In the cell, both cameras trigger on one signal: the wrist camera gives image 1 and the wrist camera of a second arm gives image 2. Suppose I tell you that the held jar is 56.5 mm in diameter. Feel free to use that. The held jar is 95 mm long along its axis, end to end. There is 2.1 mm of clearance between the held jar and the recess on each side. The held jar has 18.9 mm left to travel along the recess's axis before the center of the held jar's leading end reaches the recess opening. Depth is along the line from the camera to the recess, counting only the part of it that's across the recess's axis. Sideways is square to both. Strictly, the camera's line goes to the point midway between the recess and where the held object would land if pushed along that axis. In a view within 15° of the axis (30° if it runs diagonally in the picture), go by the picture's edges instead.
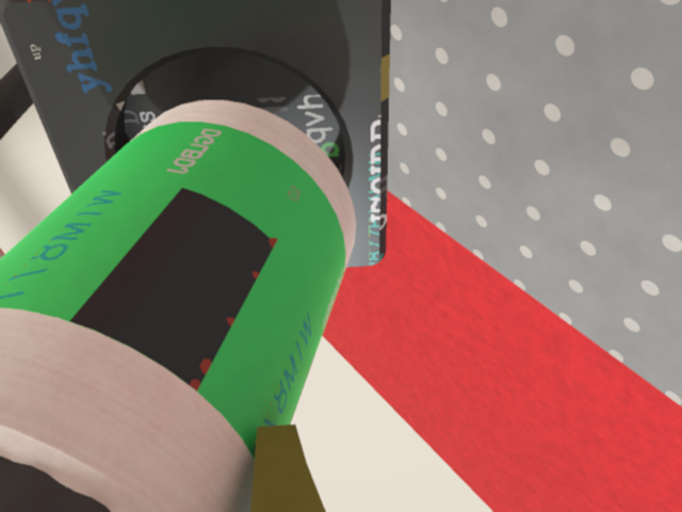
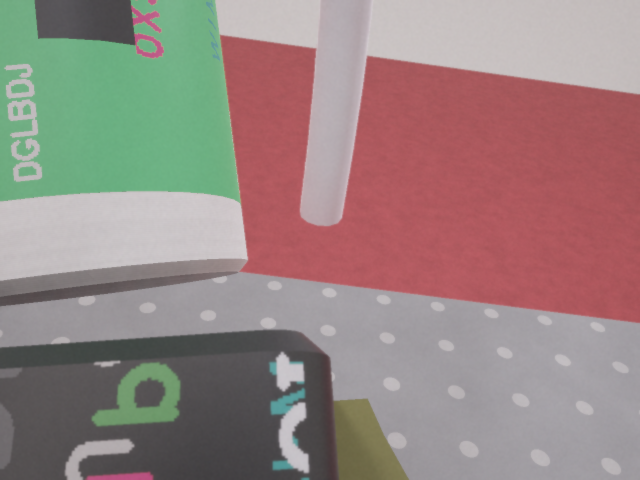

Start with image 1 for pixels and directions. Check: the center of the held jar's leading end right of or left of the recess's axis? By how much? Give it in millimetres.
4.2 mm right
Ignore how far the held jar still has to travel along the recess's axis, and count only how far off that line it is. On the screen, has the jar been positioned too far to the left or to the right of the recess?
It has been positioned too far to the right.
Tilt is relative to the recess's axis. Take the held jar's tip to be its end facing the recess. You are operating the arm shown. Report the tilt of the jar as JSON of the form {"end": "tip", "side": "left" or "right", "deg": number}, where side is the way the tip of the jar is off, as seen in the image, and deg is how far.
{"end": "tip", "side": "right", "deg": 17}
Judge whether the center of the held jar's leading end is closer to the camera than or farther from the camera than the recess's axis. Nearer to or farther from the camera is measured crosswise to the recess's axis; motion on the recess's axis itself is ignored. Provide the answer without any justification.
Closer
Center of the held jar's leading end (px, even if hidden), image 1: (242, 208)
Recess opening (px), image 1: (231, 165)
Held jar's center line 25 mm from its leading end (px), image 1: (199, 273)
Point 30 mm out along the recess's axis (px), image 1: (219, 239)
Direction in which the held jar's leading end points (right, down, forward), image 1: [0.24, -0.59, 0.77]
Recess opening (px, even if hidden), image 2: (75, 396)
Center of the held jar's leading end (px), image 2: (94, 291)
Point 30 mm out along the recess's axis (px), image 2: (90, 226)
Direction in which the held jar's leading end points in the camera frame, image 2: [0.14, 0.99, -0.09]
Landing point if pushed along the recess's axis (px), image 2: (85, 399)
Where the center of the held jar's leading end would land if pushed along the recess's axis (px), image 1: (248, 164)
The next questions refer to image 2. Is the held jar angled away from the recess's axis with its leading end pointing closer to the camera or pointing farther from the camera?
Farther
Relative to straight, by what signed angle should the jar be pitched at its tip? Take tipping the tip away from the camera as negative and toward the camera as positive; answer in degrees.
+13°
